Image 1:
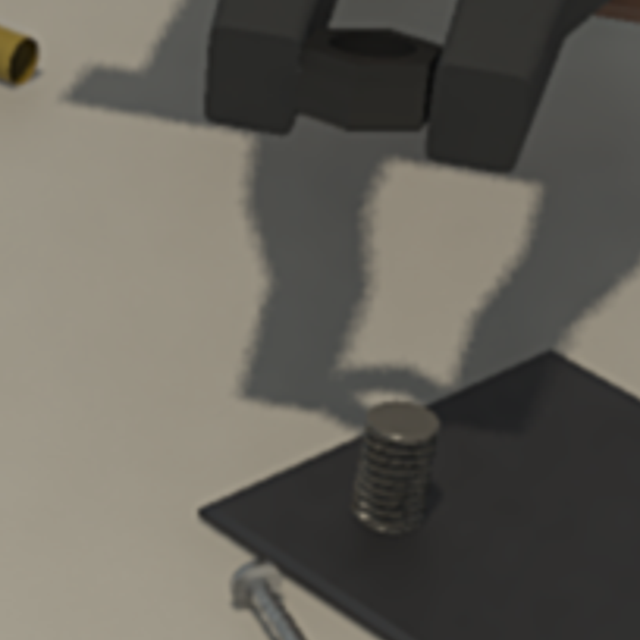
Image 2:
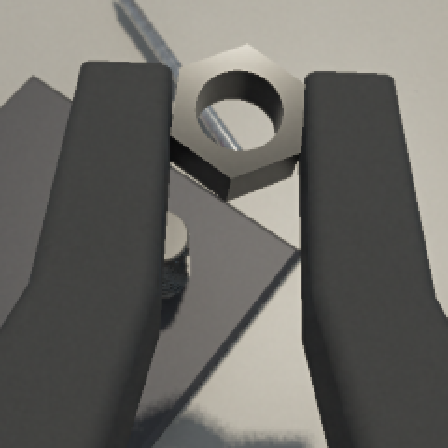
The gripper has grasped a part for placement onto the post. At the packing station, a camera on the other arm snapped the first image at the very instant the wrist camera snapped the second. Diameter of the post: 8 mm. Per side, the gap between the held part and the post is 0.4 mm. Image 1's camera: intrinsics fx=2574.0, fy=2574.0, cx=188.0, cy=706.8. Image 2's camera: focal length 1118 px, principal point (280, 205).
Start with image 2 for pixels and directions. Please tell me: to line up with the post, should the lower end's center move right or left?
Left

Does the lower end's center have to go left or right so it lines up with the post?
Left

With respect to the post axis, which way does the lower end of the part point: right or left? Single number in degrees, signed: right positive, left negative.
-2

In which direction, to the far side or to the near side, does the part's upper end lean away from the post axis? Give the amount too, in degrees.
8 deg to the near side

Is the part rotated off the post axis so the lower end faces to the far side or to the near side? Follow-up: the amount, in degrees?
8 deg to the far side

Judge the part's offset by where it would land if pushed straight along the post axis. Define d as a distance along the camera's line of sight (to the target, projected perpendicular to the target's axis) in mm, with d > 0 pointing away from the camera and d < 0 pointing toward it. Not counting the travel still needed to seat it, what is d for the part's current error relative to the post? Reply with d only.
-4.3
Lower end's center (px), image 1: (365, 113)
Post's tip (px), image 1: (403, 418)
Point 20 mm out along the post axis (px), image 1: (430, 248)
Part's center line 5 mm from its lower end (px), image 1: (370, 63)
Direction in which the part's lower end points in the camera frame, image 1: [-0.07, 0.87, 0.49]
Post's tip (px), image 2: (159, 235)
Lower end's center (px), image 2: (234, 137)
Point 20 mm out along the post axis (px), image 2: (155, 156)
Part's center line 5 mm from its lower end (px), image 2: (238, 117)
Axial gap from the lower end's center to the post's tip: 31.3 mm
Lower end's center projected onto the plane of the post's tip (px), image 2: (225, 265)
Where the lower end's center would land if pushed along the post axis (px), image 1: (328, 385)

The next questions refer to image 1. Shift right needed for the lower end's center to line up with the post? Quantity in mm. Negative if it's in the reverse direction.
+8.4
